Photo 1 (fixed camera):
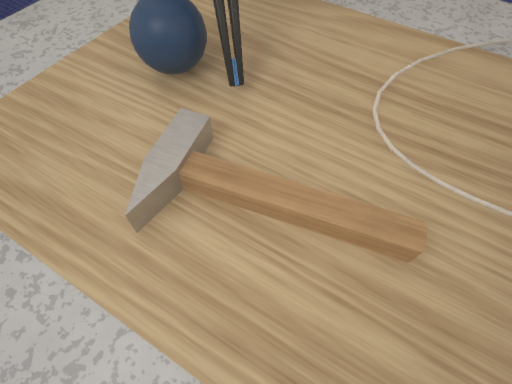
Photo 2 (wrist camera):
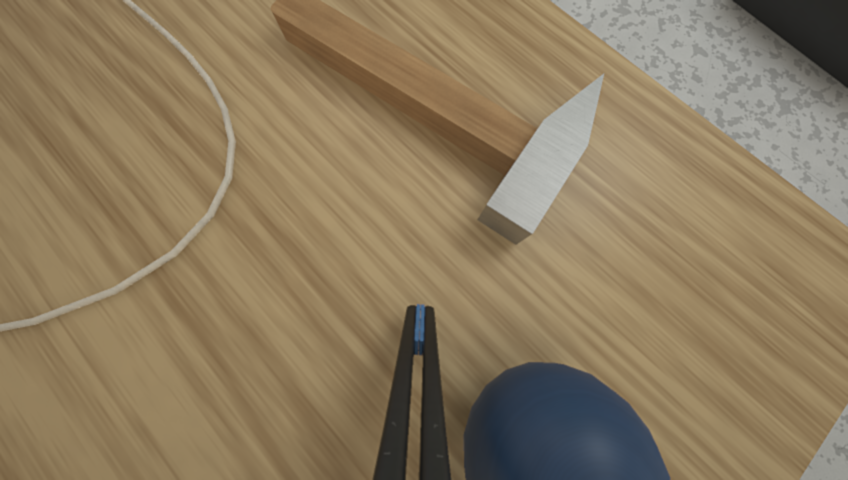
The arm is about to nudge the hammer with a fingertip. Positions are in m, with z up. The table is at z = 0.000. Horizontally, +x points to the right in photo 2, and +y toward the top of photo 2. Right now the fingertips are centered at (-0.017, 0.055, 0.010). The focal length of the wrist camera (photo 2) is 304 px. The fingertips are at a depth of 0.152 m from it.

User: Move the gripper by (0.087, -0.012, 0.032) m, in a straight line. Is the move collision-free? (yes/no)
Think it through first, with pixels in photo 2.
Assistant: Path of the gripper's tip: (420, 311) to (643, 343)
Height above the table: 0.010 m to 0.042 m
After 0.019 m, a finger hits the ball at (493, 436).
Answer: no
